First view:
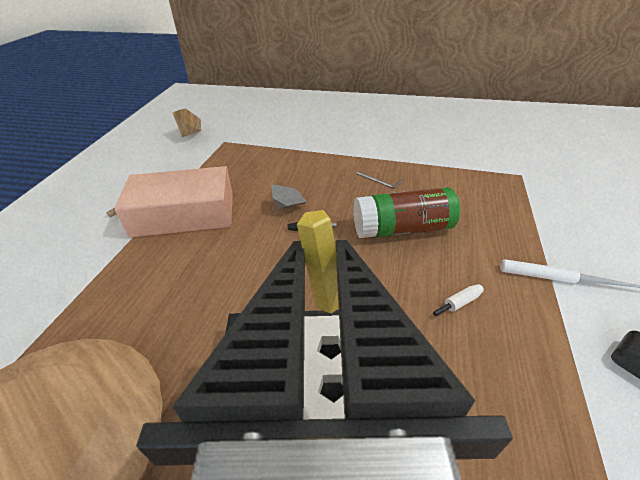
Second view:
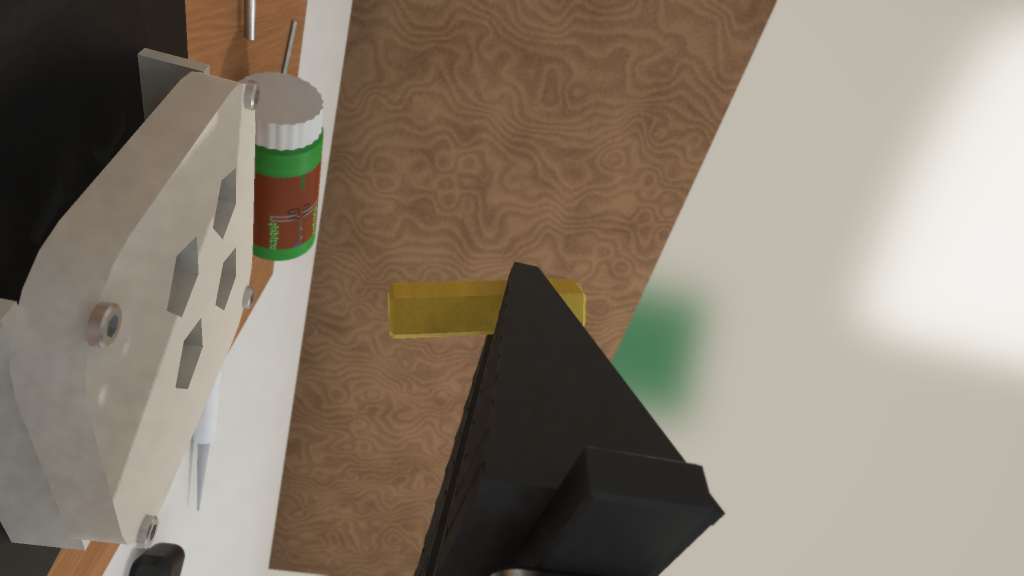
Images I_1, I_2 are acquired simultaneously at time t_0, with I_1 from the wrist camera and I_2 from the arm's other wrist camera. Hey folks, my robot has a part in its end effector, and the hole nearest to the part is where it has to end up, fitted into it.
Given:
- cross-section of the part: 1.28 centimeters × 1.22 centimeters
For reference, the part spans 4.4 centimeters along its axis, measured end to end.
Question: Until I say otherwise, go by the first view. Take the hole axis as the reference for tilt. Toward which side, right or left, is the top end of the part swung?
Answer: left
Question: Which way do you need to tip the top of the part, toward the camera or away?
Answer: toward
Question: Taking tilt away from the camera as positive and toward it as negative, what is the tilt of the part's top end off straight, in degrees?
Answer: +9.8°
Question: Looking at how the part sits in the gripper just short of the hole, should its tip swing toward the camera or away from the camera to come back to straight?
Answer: Its tip should swing 9.8° away from the camera.
